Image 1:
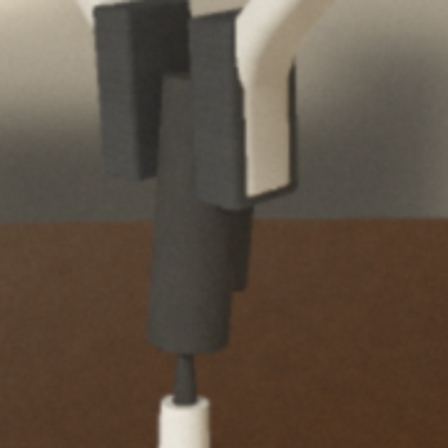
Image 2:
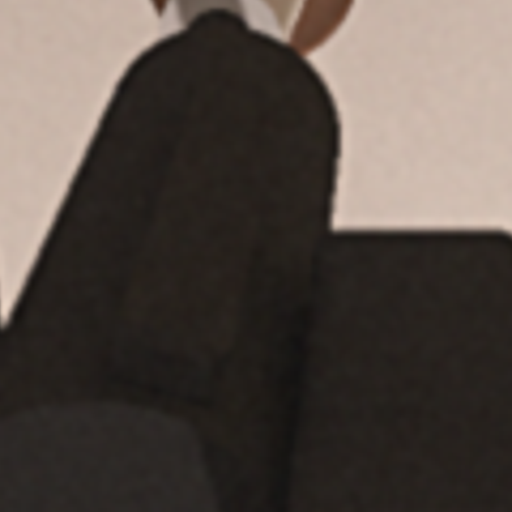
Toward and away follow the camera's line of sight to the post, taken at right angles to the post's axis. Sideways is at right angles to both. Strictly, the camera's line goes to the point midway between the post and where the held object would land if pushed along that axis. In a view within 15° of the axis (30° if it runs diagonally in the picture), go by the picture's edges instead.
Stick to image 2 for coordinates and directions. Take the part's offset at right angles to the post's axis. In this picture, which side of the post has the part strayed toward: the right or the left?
It has strayed toward the right.
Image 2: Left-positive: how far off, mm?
-2.3 mm
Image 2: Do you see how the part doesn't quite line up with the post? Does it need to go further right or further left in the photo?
It needs to go further left.
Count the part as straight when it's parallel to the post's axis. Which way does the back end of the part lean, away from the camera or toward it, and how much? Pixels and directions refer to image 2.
Toward the camera, 4 degrees.
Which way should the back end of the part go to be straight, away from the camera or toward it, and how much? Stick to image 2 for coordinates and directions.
Away from the camera, 4 degrees.
